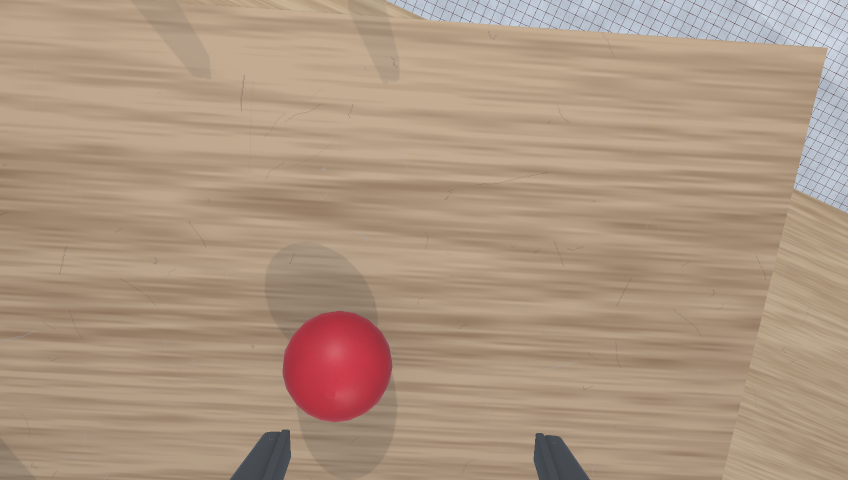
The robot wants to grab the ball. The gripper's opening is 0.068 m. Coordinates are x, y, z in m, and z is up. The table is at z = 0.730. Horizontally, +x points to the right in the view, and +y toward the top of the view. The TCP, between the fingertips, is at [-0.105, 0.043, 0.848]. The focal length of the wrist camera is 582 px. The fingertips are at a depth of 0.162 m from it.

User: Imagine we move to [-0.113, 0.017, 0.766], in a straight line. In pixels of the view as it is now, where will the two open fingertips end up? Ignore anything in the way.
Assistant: [315, 377] and [474, 380]

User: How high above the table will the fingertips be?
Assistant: 0.036 m

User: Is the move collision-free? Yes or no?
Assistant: No
